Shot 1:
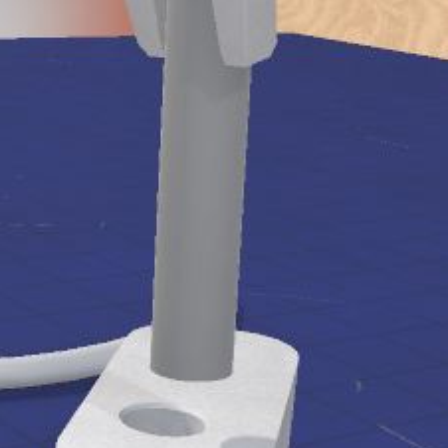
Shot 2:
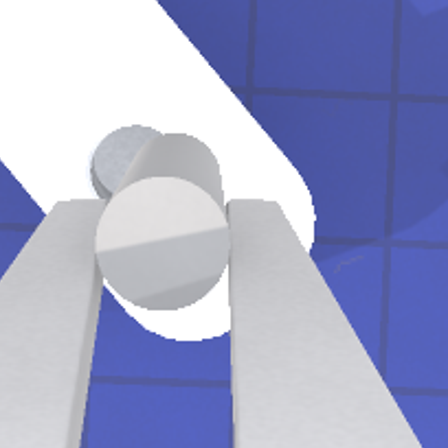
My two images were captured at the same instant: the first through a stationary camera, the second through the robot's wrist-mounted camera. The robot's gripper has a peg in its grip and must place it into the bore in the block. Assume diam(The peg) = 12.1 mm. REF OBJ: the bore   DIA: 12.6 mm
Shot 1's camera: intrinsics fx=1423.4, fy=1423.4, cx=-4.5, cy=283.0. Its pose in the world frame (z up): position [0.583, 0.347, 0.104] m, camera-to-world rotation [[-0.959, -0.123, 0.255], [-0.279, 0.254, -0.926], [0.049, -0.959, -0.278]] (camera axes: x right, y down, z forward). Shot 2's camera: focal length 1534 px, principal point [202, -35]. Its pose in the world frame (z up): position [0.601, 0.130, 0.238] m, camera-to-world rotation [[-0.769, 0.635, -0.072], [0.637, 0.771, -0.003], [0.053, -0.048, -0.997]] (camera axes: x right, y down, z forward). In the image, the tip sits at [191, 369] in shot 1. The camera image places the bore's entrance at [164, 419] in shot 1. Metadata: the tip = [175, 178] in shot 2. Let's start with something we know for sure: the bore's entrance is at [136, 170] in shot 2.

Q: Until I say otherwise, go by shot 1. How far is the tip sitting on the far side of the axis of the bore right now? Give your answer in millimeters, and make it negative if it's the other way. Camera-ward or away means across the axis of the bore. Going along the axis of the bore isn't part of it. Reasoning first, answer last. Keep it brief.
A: Tip at [191, 369], bore at [164, 419]
Gap along the axis ≈ 9.7 mm
Pushed straight in, it lands at [185, 430]
Its miss has a component of 9.2 px nearer to the camera
Scale that way ≈ 2.42 px/mm
Offset = 9.2 / 2.42 = 3.8 mm
Final answer: -3.8

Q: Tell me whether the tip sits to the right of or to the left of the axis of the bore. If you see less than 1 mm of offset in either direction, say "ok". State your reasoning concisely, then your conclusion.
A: Tip at [191, 369], bore at [164, 419]
Gap along the axis ≈ 9.7 mm
Pushed straight in, it lands at [185, 430]
Its miss has a component of 22.1 px to the right
Scale that way ≈ 6.7 px/mm
Offset = 22.1 / 6.7 = 3.3 mm
Final answer: right

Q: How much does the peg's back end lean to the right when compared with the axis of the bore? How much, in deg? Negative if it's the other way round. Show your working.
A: Tip at [191, 369]
50 mm back along its center line: [209, 25]
If it were straight, that would be at [222, 26]
The difference has a component of 13.2 px to the left
At about 7.3 px/mm, that's 13.2 / 7.3 = 1.8 mm
Its back end leans asin(1.8 / 50) = 2° that way, so its tip points to the right
Final answer: -2

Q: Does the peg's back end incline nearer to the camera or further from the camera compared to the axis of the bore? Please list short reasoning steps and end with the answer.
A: If it were straight, the peg would be seen about 71° from end-on
It's seen about 73° from end-on
Its back end leans 73 - 71 = 2° further from the camera, so its tip points nearer to the camera
Final answer: further

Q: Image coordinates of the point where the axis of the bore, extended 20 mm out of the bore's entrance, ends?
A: [175, 293]

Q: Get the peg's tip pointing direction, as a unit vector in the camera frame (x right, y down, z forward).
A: [-0.02, 0.97, 0.24]

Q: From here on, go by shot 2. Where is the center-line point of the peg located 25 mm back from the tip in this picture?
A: [171, 198]

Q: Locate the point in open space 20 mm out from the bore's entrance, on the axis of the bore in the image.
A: [138, 184]

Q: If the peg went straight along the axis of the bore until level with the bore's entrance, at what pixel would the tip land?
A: [172, 171]
